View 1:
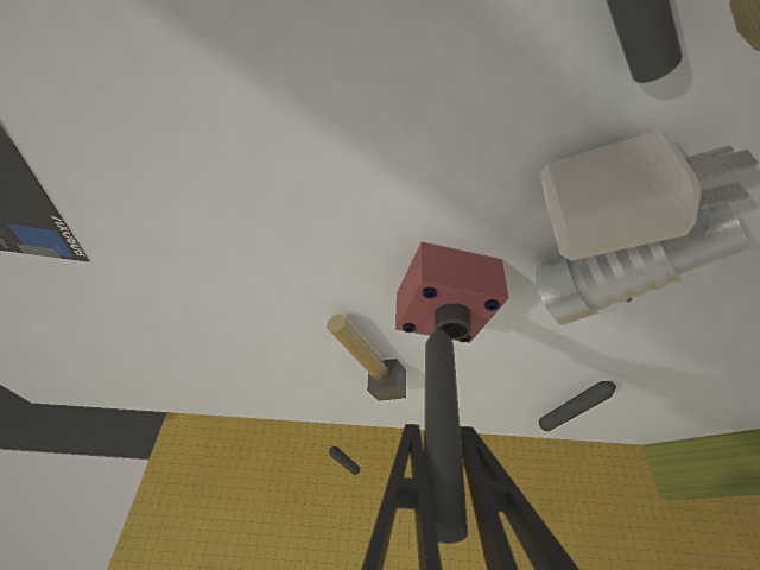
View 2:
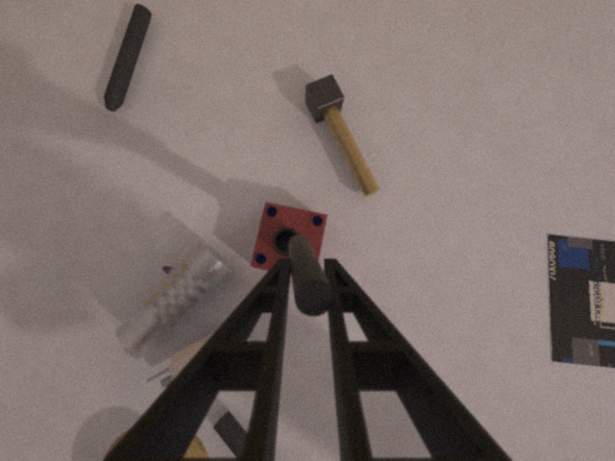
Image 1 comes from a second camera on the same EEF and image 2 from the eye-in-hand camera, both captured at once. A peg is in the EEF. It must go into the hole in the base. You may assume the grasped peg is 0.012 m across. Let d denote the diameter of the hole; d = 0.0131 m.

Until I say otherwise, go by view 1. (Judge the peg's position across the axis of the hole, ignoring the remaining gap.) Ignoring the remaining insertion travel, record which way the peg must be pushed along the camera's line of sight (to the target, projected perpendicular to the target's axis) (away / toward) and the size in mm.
Away, 2.9 mm

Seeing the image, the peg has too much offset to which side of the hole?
The left

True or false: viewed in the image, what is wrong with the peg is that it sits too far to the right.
False

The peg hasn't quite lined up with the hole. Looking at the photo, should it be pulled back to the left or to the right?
It should be pulled back to the right.

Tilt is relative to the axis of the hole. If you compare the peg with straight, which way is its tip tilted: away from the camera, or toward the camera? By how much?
Away from the camera, 19 degrees

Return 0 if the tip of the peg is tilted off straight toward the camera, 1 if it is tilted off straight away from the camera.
1
